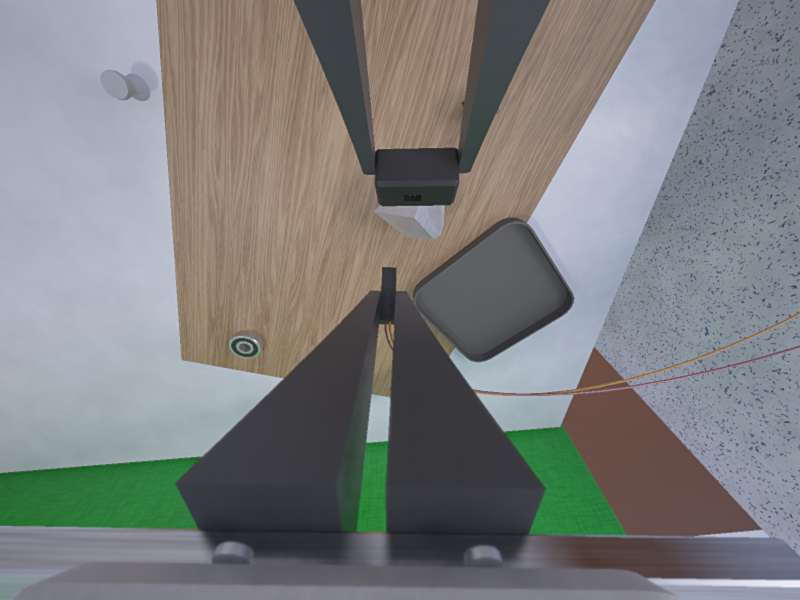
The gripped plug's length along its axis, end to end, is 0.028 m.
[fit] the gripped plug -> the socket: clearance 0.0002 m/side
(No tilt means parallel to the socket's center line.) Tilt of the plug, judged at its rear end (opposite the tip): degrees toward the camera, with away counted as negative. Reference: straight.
15.7°
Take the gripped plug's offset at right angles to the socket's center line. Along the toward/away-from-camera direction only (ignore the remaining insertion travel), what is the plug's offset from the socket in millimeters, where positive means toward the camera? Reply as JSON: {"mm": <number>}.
{"mm": -26}
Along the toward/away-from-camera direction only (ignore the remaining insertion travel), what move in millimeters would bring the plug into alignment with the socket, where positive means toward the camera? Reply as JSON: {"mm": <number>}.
{"mm": 26}
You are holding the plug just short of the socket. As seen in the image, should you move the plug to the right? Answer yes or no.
Yes
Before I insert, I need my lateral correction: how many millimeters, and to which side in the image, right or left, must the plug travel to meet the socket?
10 mm, right
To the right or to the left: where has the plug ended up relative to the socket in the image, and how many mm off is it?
To the left, 10 mm
